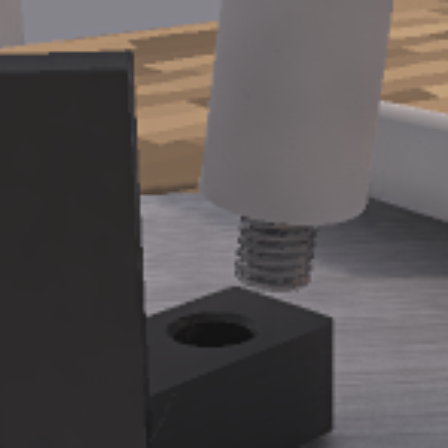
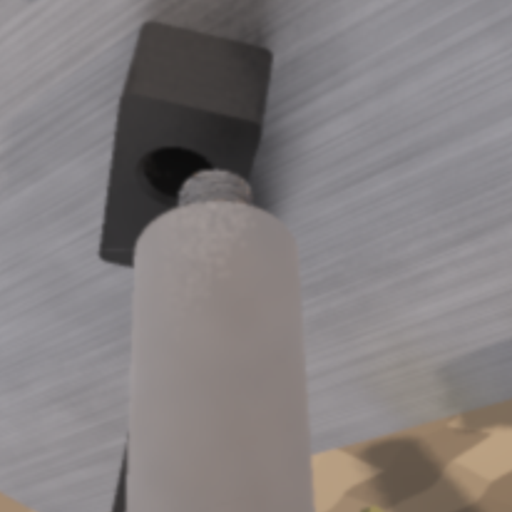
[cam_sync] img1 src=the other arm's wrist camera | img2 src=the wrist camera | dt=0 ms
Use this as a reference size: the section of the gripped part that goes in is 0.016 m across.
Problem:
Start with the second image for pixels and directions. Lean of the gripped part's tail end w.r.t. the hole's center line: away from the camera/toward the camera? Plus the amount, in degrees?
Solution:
toward, 2°
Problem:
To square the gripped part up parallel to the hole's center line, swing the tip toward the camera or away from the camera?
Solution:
toward
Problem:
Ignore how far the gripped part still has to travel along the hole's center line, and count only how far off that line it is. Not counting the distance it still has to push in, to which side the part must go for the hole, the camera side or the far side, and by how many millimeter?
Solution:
To the far side, 8.5 mm.
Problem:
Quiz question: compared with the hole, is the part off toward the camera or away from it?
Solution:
Toward it
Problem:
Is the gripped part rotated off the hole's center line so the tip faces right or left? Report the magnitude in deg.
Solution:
left, 8°
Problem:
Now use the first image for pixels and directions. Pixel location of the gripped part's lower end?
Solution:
(272,277)
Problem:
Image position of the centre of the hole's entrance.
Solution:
(213,329)
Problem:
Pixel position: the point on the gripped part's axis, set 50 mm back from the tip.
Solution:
(302,36)
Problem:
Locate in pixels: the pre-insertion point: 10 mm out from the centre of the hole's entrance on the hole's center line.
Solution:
(211,283)
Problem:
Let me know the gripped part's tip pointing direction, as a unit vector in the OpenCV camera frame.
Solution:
[-0.09, 0.90, 0.43]
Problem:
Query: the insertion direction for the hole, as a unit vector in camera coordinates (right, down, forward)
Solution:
[0.03, 0.93, 0.37]
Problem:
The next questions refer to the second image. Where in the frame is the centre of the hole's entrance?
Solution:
(178,178)
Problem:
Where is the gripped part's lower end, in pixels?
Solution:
(215,195)
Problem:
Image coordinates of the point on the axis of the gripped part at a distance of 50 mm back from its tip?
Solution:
(218,389)
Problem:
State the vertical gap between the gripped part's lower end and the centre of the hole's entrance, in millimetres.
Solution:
11.1 mm
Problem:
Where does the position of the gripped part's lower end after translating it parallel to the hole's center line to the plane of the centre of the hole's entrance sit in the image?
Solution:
(222,159)
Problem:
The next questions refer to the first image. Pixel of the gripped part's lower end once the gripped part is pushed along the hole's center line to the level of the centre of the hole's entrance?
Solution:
(272,328)
